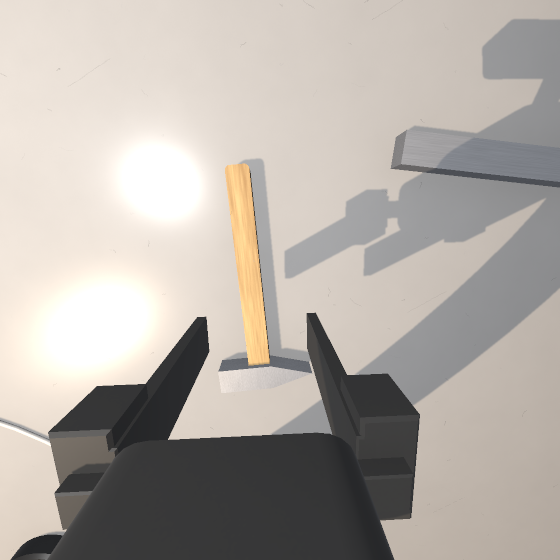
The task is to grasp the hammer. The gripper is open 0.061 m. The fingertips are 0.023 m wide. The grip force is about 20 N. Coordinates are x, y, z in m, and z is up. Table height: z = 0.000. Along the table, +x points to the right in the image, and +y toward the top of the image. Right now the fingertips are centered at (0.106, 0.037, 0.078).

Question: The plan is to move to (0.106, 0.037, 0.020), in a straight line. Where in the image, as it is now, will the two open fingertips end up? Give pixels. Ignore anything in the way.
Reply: (223, 306) and (297, 303)

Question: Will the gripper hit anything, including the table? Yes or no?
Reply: No

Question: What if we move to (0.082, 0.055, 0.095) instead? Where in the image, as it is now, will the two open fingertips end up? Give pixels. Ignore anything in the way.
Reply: (155, 316) and (267, 312)

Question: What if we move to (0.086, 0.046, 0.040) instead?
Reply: (191, 302) and (274, 299)
